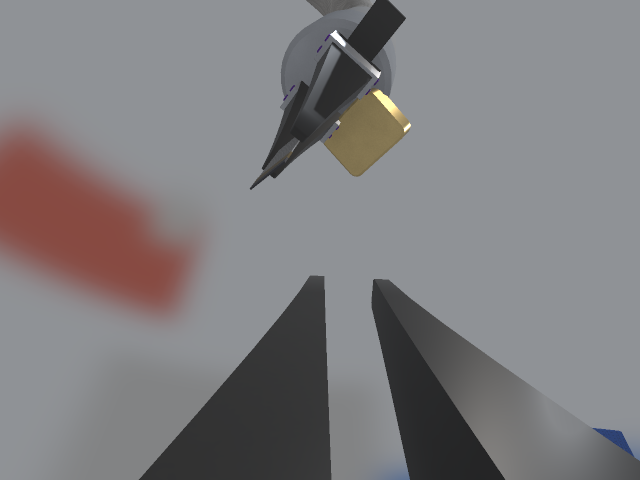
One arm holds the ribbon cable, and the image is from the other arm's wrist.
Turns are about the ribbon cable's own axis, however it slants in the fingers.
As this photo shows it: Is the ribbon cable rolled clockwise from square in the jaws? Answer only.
Yes
